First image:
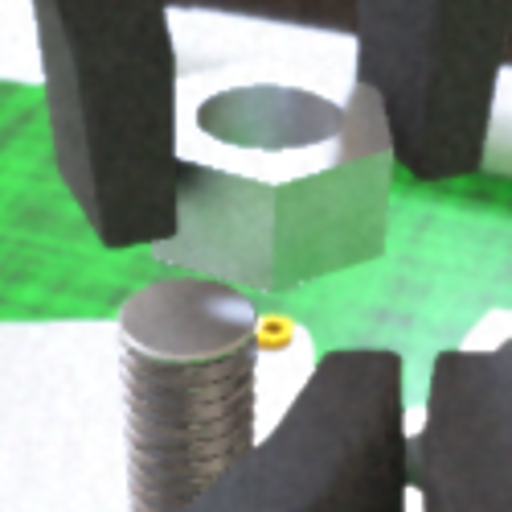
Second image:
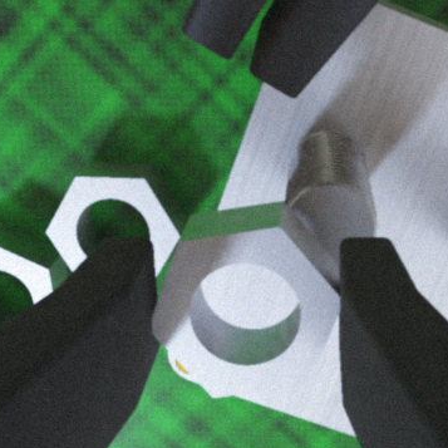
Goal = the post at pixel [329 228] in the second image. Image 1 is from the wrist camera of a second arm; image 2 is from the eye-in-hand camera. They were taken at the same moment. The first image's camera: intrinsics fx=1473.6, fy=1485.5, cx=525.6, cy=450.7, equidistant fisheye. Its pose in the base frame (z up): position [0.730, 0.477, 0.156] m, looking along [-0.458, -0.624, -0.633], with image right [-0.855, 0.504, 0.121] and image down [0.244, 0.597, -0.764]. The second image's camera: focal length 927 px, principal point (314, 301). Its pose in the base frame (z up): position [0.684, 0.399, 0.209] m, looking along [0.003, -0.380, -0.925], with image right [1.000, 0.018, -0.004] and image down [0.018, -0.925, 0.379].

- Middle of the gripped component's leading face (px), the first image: (265, 223)
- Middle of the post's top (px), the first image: (187, 314)
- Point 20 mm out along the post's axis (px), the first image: (185, 150)
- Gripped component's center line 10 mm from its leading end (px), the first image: (268, 145)
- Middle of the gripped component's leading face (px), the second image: (251, 282)
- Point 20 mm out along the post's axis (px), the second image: (331, 271)
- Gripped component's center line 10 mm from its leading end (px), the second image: (247, 306)
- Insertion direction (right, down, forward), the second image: [0.00, -0.38, 0.93]
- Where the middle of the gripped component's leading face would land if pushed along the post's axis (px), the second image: (253, 273)
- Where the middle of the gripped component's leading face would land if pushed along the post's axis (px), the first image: (264, 254)
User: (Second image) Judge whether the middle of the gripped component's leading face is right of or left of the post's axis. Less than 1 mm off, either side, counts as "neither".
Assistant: Left
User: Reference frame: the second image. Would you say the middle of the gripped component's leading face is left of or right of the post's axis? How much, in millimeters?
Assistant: Left, 11.9 mm
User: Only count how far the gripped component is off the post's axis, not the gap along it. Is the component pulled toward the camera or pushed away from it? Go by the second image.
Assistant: pushed
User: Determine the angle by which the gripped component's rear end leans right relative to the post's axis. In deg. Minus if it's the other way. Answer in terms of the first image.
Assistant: 0
